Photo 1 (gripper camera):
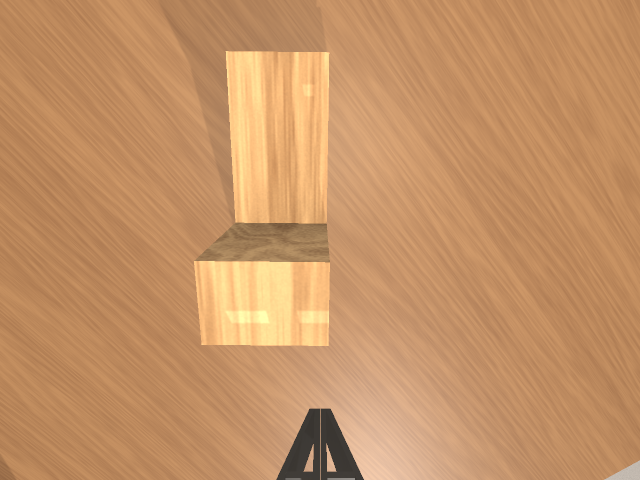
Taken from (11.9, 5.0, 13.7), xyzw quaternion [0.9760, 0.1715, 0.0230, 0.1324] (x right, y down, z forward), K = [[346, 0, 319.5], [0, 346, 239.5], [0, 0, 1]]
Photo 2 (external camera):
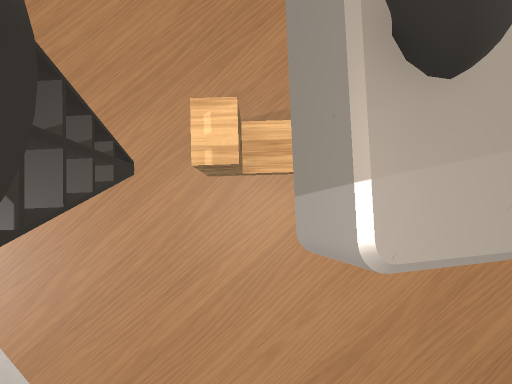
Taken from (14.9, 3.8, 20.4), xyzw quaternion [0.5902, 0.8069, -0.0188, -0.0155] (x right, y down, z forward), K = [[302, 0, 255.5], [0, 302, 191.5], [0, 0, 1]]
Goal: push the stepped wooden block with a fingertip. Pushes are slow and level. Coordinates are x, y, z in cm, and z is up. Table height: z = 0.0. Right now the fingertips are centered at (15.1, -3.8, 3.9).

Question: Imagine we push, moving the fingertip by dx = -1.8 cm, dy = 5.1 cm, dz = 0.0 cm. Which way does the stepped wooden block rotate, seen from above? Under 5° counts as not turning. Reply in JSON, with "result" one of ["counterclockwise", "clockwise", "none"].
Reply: {"result": "counterclockwise"}

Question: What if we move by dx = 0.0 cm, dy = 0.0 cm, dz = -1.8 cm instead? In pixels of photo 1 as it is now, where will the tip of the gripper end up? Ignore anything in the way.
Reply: (320, 388)
